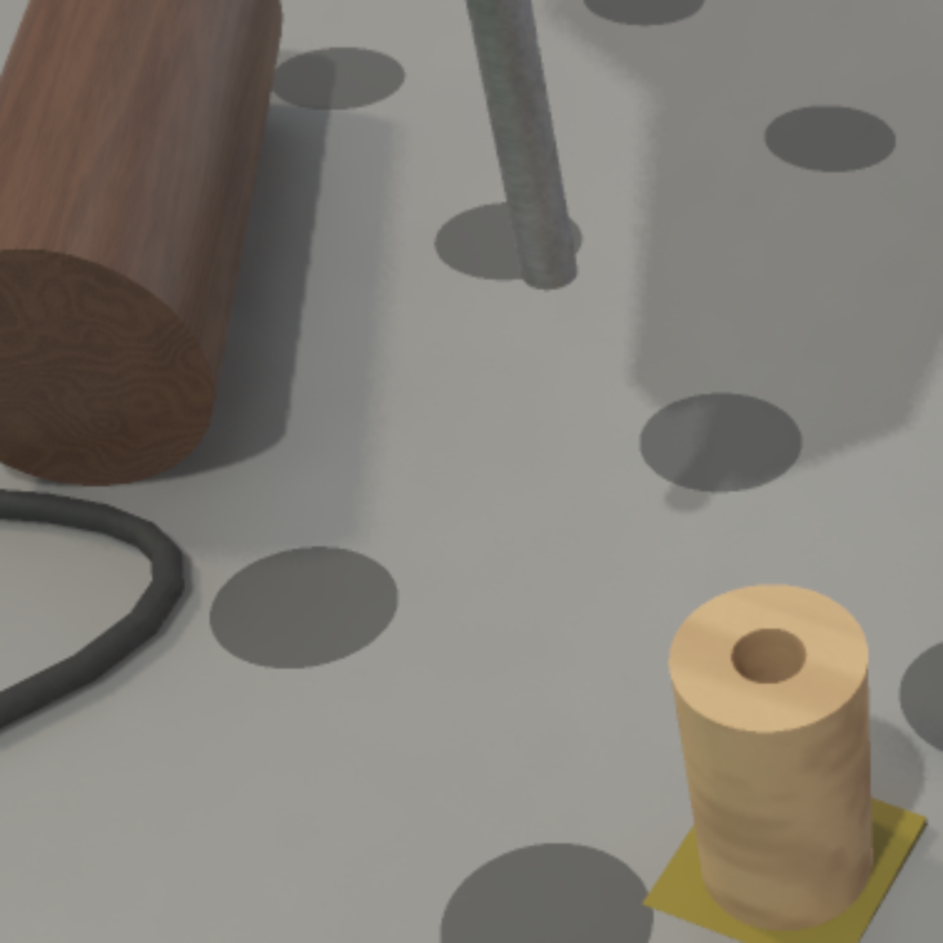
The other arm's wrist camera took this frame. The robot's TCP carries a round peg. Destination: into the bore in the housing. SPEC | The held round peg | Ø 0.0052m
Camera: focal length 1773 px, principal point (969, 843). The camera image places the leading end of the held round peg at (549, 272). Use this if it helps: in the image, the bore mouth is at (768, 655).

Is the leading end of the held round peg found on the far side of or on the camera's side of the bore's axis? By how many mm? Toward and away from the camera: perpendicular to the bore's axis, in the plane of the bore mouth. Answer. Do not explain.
41 mm to the far side
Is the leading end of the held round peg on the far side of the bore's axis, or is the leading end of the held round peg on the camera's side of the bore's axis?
Far side
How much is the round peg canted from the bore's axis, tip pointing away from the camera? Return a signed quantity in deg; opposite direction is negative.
0
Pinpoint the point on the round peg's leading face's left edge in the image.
(521, 275)
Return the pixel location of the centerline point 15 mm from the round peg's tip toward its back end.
(521, 124)
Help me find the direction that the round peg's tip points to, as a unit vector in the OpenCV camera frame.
[-0.03, 0.59, 0.80]
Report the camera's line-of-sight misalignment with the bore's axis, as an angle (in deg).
43
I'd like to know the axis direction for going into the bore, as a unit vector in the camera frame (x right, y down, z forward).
[-0.03, 0.59, 0.80]
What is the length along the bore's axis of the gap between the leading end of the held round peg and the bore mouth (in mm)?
11
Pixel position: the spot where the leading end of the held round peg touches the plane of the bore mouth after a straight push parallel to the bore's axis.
(567, 367)
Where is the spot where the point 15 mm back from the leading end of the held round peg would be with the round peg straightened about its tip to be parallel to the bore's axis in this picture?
(521, 124)
